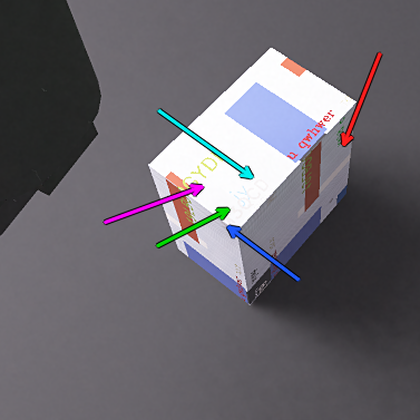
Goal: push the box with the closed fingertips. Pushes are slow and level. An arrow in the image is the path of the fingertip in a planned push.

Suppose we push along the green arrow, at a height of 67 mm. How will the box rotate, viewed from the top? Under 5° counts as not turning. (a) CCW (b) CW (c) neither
a
